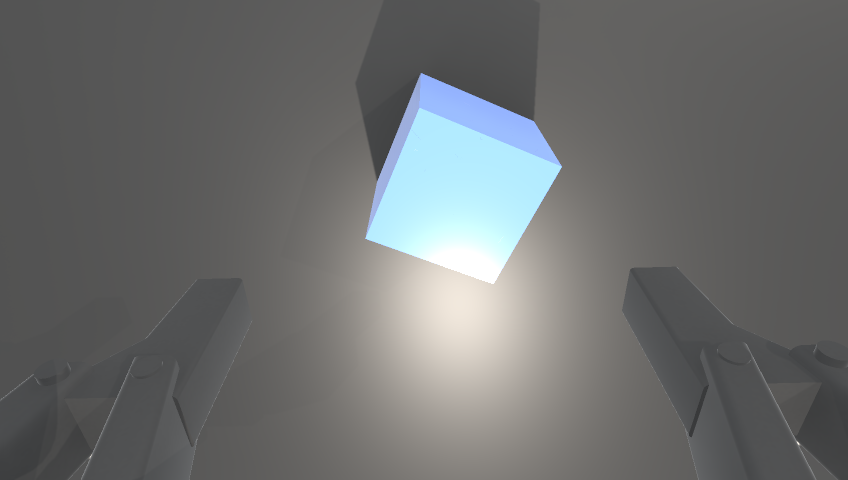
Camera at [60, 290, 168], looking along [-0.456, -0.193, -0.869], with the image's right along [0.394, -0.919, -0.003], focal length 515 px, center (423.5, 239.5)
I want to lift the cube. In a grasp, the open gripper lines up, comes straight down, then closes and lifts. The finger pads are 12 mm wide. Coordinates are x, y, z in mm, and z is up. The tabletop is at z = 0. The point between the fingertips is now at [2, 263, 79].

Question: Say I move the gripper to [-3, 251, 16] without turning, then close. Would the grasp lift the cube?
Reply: Yes.
